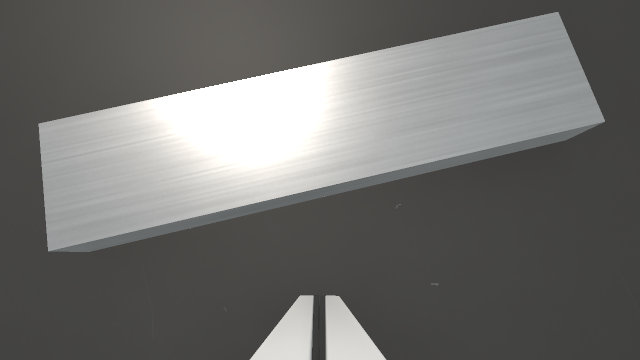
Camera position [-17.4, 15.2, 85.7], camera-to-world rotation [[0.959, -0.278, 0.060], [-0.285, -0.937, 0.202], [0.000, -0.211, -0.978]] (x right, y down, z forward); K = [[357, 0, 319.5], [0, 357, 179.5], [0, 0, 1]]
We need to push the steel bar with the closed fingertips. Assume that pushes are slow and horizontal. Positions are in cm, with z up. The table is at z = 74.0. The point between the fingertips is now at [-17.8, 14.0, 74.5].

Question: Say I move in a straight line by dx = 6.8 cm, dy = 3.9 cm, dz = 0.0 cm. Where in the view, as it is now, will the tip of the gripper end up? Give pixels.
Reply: [483, 122]

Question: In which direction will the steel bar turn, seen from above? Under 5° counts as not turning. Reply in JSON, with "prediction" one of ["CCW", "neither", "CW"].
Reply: {"prediction": "CCW"}
